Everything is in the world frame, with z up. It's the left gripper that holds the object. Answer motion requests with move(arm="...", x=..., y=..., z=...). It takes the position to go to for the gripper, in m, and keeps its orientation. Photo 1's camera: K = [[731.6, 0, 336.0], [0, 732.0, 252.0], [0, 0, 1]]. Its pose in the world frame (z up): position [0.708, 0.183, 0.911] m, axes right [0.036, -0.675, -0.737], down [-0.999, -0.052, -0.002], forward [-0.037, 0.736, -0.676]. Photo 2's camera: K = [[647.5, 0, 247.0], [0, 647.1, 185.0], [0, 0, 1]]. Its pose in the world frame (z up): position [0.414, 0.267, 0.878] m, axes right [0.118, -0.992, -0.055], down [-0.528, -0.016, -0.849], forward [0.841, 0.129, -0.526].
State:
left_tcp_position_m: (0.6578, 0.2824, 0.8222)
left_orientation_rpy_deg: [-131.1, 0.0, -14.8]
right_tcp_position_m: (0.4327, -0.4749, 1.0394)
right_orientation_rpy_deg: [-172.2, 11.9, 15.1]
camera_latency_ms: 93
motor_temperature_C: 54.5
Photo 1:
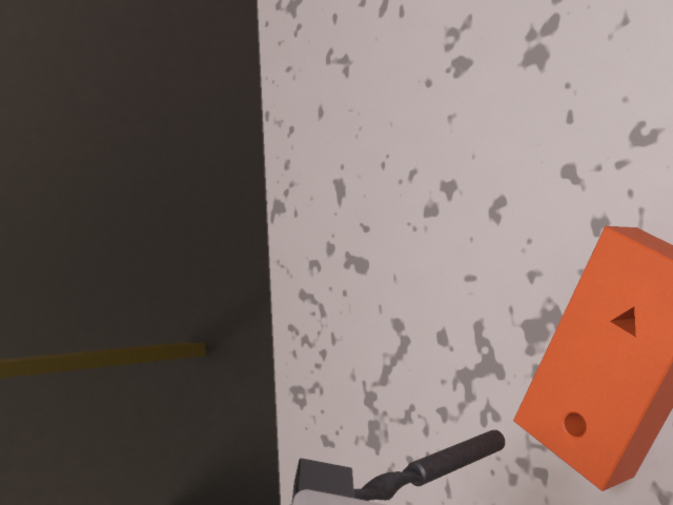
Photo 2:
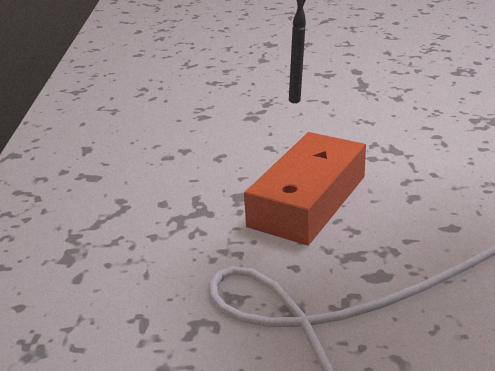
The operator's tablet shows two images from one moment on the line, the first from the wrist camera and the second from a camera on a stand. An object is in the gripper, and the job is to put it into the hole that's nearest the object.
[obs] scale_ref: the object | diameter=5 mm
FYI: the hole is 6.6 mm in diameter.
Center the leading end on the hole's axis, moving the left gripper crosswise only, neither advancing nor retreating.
move(arm="left", x=0.6543, y=0.2851, z=0.8222)
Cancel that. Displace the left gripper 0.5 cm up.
move(arm="left", x=0.6578, y=0.2824, z=0.8272)
